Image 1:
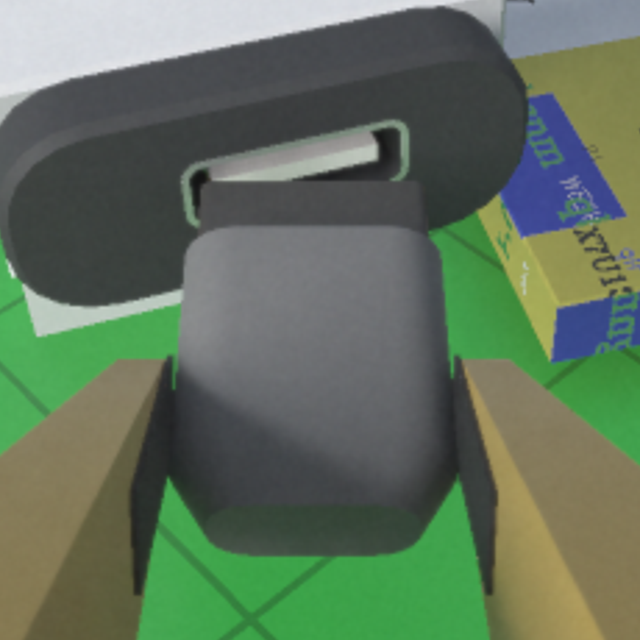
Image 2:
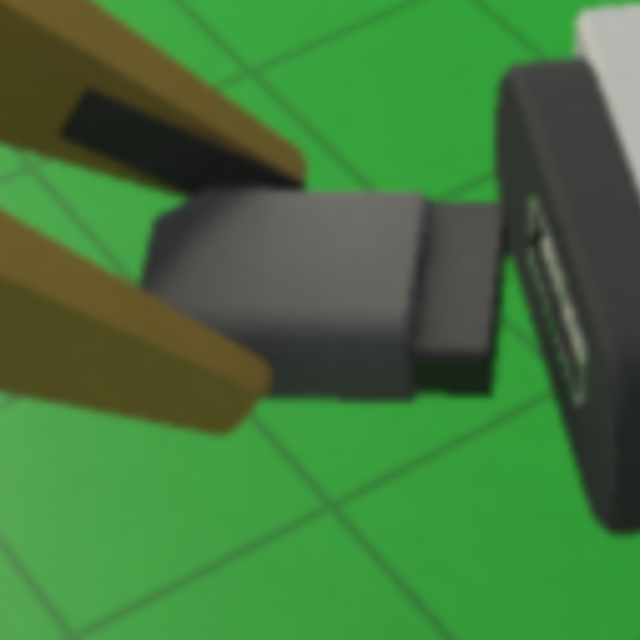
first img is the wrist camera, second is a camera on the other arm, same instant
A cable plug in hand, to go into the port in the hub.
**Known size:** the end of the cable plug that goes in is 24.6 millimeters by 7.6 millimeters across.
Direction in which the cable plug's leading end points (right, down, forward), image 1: [0.00, -0.77, 0.64]

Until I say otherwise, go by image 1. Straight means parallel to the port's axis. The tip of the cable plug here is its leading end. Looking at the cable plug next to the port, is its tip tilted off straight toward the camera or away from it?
Its tip is tilted off toward the camera.

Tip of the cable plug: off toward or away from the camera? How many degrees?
Toward, 2°
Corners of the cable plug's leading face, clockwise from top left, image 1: (200, 179), (426, 179), (422, 225), (204, 225)
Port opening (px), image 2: (555, 298)
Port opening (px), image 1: (297, 174)
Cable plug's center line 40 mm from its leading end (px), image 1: (313, 525)
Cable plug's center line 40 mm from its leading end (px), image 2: (154, 289)
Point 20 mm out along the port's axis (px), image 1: (350, 291)
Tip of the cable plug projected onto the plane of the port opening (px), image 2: (556, 292)
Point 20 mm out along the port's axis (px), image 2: (381, 316)
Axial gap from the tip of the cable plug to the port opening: 6.5 mm
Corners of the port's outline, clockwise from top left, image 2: (533, 198), (583, 353), (579, 403), (529, 248)

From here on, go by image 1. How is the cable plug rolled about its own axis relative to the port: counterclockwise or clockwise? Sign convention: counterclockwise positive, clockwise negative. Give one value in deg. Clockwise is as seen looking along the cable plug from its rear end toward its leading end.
-2
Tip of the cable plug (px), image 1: (313, 203)
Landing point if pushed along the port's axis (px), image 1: (297, 167)

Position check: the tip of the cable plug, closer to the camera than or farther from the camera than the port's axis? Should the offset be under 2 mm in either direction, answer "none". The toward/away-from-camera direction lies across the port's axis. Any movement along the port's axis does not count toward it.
none

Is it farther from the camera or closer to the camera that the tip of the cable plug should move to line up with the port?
Farther
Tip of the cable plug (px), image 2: (499, 298)
